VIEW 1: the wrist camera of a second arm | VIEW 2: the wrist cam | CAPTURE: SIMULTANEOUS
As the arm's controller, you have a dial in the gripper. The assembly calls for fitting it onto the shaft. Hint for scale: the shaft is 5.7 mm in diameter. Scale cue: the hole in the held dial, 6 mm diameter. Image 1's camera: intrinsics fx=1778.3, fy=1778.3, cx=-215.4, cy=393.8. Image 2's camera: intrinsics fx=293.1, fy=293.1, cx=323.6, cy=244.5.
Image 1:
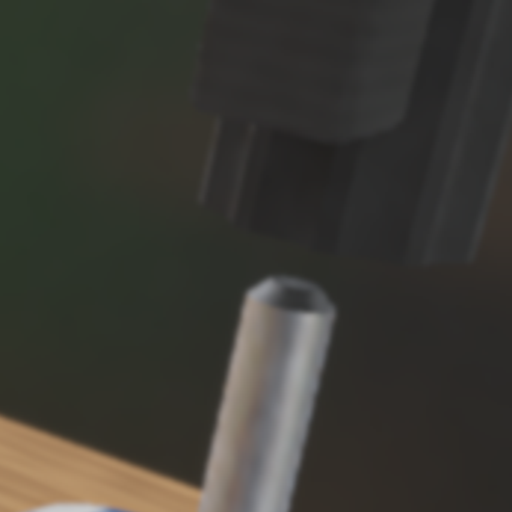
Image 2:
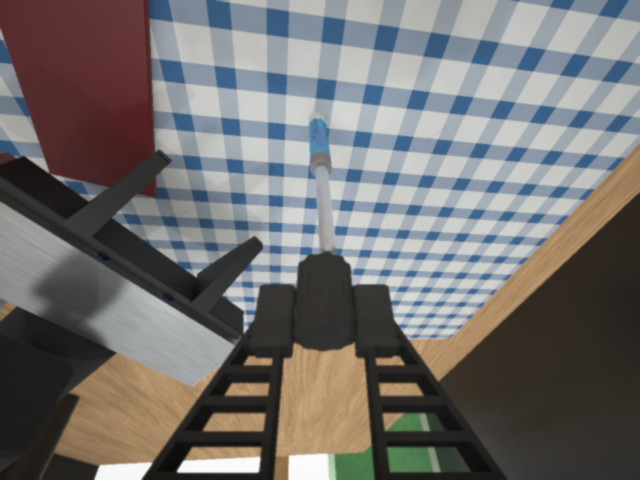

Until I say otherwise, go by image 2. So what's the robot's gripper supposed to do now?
Tilt the dial's rear end 3° right, pivoting on its leading end. Move the dial 2 mm right and 2 mm towards the camera. Then slide it straight on.
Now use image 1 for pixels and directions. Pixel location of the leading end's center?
[336, 223]
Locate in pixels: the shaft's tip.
[295, 283]
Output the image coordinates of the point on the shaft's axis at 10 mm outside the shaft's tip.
[330, 132]
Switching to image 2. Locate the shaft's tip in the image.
[328, 253]
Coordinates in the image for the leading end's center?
[324, 269]
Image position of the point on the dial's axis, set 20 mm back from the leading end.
[324, 327]
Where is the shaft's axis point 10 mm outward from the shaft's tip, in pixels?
[330, 278]
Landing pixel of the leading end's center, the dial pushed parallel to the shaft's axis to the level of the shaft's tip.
[323, 258]
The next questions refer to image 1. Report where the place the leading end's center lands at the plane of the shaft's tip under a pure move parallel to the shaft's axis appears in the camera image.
[319, 295]
